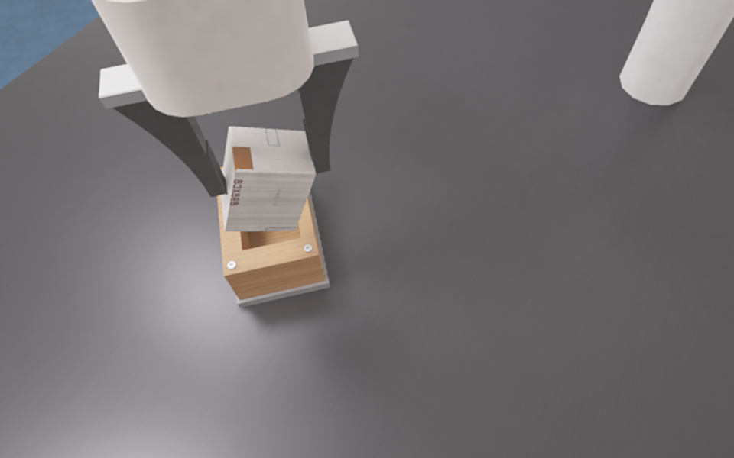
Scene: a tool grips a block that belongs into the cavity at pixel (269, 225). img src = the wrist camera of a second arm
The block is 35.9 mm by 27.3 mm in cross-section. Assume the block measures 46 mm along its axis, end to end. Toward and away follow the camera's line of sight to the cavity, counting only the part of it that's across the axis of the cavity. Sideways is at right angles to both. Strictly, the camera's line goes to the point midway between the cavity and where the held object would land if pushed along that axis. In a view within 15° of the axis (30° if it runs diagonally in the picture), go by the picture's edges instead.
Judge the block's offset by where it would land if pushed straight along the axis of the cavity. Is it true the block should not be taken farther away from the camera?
No

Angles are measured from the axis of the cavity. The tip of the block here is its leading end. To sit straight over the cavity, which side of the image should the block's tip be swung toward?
Right
